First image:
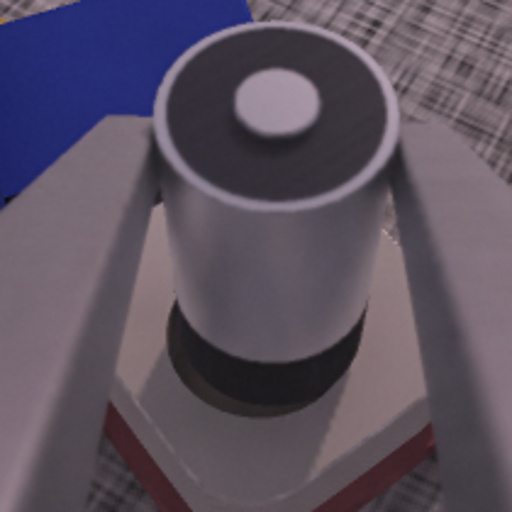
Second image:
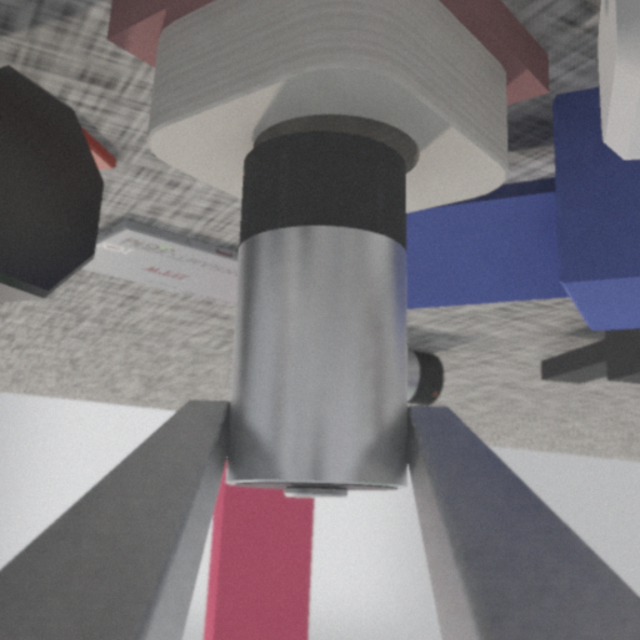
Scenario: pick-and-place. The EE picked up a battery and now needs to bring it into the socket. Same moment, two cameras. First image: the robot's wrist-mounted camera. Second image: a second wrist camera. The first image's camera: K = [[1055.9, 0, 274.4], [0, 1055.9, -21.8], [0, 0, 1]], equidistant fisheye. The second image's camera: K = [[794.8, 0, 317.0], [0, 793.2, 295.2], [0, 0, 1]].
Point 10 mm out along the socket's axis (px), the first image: (260, 301)
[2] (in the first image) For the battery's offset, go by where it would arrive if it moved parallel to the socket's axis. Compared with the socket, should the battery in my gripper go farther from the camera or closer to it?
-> It should go closer to the camera.
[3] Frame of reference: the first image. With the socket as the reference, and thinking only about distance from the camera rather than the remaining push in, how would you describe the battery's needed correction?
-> Closer to the camera
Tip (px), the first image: (271, 324)
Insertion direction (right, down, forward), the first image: [-0.04, 0.71, 0.70]
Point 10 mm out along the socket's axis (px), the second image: (333, 213)
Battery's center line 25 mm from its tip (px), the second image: (320, 318)
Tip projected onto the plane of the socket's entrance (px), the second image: (325, 156)
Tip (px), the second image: (324, 167)
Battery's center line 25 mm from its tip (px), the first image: (273, 233)
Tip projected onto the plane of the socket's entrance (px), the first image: (270, 330)
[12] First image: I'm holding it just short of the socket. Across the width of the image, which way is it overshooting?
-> To the right.
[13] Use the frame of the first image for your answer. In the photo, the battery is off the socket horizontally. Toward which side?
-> The right side
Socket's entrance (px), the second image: (336, 155)
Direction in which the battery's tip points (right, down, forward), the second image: [0.03, -0.96, 0.27]
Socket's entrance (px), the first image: (258, 333)
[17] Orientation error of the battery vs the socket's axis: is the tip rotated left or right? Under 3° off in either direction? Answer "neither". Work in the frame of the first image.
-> neither
